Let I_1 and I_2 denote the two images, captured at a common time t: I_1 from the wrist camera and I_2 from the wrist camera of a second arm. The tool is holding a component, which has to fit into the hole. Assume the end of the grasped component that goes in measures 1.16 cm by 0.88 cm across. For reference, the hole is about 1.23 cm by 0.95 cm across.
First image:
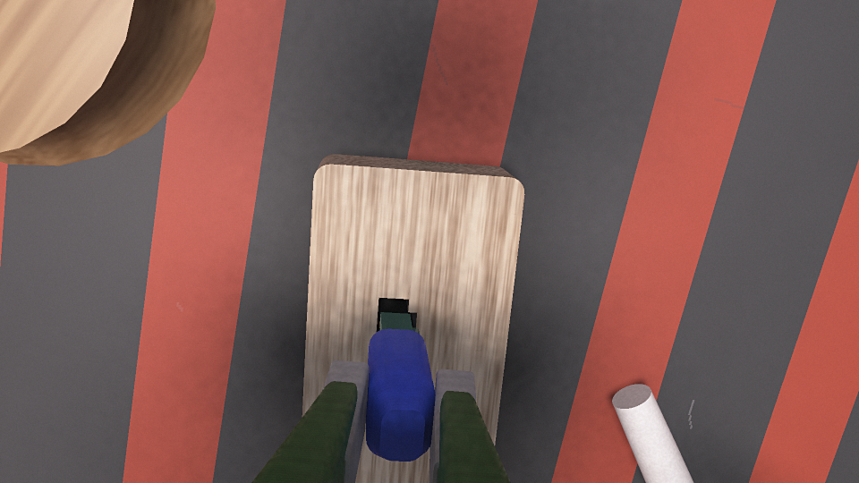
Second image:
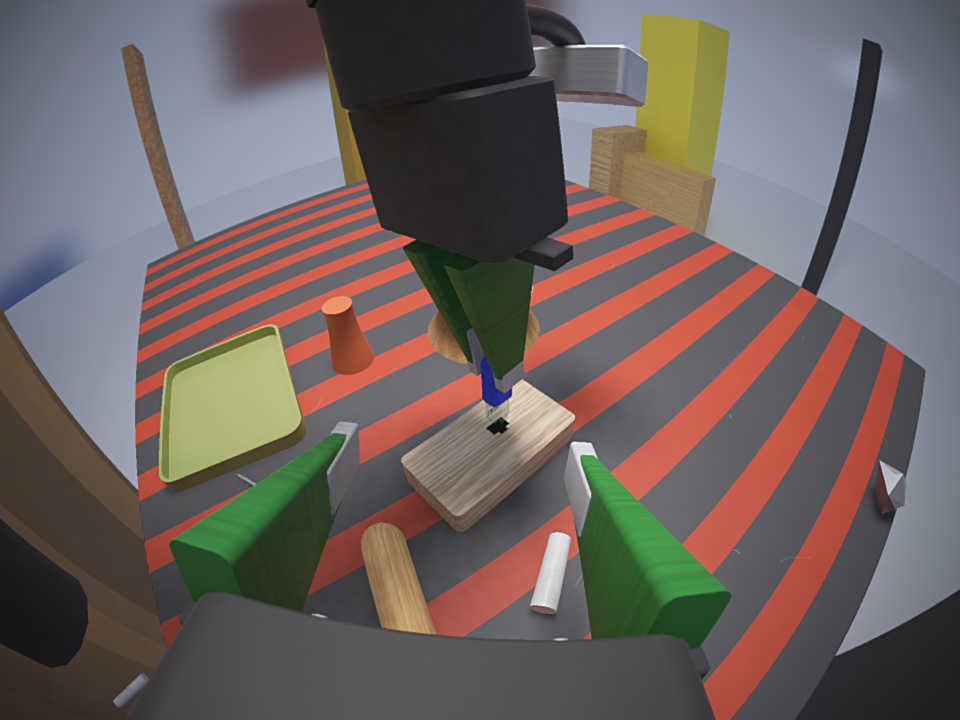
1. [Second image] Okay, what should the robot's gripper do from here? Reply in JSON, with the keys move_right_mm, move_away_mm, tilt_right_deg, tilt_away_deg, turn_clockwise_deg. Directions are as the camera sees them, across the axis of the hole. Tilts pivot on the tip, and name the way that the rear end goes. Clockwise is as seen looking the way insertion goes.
{"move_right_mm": 0.0, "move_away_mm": 0.0, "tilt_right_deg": 0, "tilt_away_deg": 0, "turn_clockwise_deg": 0}
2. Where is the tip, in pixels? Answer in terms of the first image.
(393, 336)
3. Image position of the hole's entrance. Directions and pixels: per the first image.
(392, 322)
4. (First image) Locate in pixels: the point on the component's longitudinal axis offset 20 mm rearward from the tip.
(396, 372)
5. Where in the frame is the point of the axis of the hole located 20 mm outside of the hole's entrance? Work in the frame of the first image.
(395, 355)
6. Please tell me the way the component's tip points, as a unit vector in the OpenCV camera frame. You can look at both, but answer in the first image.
[-0.08, -0.23, 0.97]
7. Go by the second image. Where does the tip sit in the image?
(497, 415)
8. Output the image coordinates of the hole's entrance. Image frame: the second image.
(497, 425)
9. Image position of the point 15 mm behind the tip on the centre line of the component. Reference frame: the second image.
(497, 396)
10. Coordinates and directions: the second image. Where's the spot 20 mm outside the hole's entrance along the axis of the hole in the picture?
(497, 402)
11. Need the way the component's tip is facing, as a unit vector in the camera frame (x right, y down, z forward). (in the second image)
[0.04, 0.75, 0.66]
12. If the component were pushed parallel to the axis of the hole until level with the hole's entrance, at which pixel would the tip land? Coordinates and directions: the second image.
(497, 425)
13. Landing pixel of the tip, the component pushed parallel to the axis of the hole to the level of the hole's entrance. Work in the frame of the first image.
(392, 322)
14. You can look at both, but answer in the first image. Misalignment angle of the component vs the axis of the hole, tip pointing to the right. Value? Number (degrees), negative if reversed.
0
